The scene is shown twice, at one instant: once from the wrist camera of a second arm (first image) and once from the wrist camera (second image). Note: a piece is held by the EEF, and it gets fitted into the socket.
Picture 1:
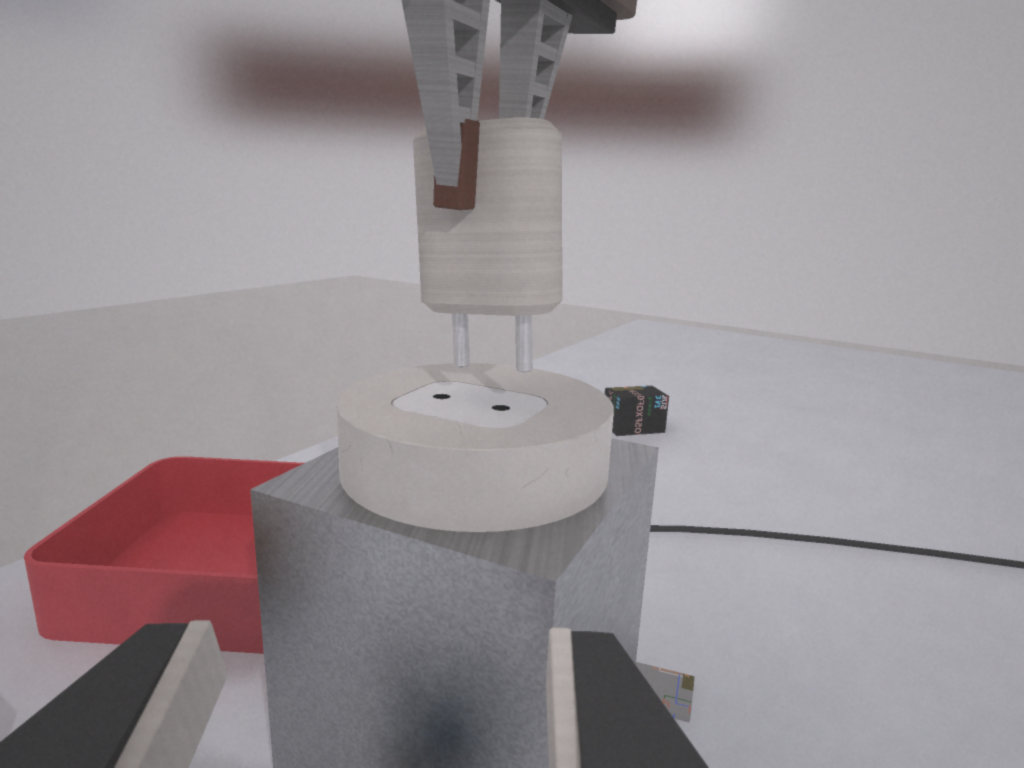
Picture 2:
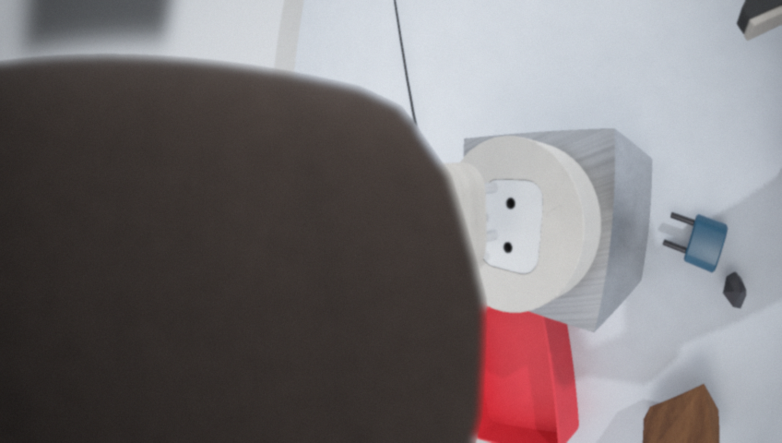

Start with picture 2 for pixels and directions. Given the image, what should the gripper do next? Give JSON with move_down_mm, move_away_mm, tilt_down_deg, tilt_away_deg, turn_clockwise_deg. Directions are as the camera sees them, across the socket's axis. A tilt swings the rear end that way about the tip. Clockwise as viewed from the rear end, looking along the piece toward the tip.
{"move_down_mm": 6.4, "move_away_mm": 0.9, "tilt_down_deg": -4, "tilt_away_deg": -2, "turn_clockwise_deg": 1}

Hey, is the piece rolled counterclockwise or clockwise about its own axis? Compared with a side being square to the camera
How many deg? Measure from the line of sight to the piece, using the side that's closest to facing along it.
11.8 degrees clockwise
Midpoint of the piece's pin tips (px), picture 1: (492, 368)
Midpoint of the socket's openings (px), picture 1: (470, 402)
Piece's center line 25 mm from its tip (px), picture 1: (489, 275)
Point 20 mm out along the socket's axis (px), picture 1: (472, 332)
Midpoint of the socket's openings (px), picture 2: (509, 225)
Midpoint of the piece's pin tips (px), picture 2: (495, 211)
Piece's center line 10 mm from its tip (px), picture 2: (478, 214)
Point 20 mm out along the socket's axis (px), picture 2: (480, 229)
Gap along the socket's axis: 10.7 mm
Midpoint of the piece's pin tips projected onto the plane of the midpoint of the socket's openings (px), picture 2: (509, 210)
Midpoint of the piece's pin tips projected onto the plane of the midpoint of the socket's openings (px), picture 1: (491, 405)

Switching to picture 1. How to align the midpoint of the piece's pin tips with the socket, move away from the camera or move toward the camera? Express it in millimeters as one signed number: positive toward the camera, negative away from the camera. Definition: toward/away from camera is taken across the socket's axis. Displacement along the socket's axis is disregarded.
-2.9

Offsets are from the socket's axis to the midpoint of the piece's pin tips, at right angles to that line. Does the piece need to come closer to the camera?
No.

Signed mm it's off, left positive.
-5.8 mm
